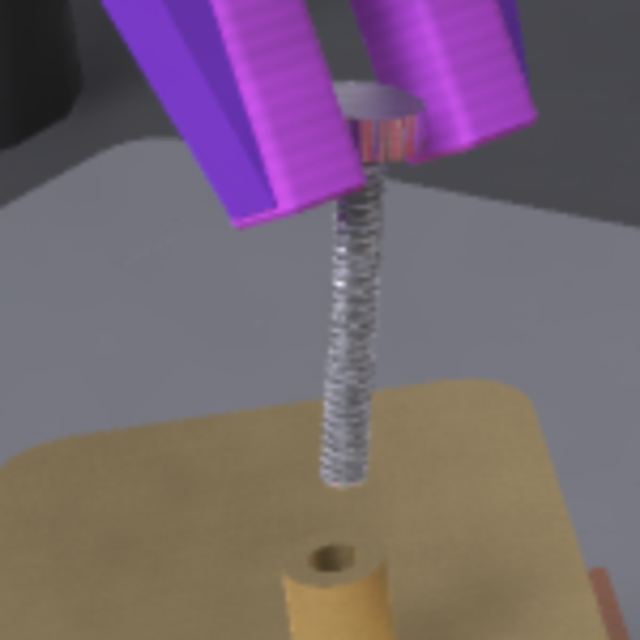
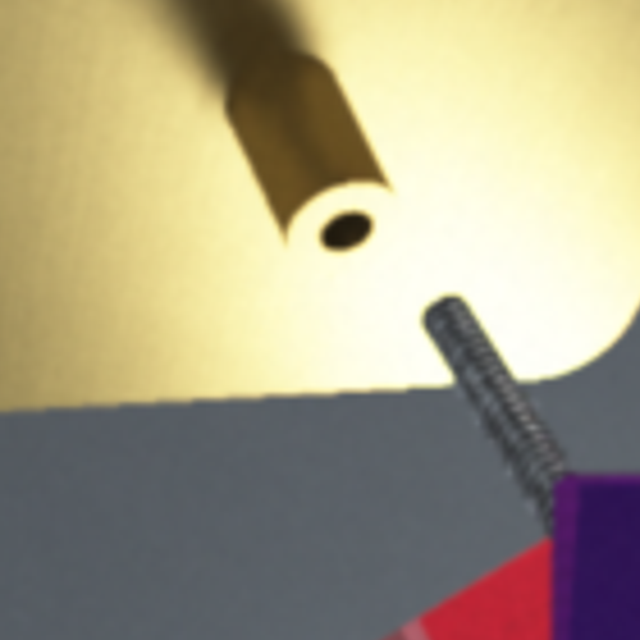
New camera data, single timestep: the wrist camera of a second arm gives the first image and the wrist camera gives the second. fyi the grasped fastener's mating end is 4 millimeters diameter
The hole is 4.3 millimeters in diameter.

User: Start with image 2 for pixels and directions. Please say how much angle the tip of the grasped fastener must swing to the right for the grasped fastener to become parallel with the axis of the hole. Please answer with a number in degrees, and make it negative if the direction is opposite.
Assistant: 4

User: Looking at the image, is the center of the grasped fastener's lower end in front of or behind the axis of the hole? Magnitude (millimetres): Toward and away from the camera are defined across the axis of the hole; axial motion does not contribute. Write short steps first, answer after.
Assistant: Image 2: tip at x=443, y=313, hole at x=346, y=231
Image 1: tip at x=343, y=477, hole at x=333, y=558
Let g be the gap along the axis, d the offset away from image 2's camera, and s the offset to the right in image 2
s ≈ 3.6 mm
In image 2 it looks 7.5 mm out along the axis: 0.77 g + 0.64 d - 0.01 s = 7.5
In image 1 it looks 6.2 mm out along the axis: 0.85 g - 0.31 d - 0.43 s = 6.2
Solving: g = 9.3 mm, d = 0.6 mm
So: behind, 0.6 mm

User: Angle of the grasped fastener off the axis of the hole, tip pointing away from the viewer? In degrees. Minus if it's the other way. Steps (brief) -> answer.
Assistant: Tip at x=443, y=313
10 mm back along its center line: x=502, y=407
If it were straight, that would be at x=500, y=425
The difference has a component of 13.0 px toward the viewer
At about 7.85 px/mm, that's 13.0 / 7.85 = 1.7 mm
Its tail end leans asin(1.7 / 10) = 10° that way, so its tip points away from the viewer
So: 10
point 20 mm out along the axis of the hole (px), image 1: x=305, y=345
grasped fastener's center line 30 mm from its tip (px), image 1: x=364, y=129
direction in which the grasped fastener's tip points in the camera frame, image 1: [-0.06, 0.97, 0.25]
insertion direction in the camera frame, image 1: [0.10, 0.95, 0.31]
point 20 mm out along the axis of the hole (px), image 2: x=454, y=453
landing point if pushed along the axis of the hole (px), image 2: x=394, y=215
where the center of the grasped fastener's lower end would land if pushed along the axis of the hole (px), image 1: x=356, y=576
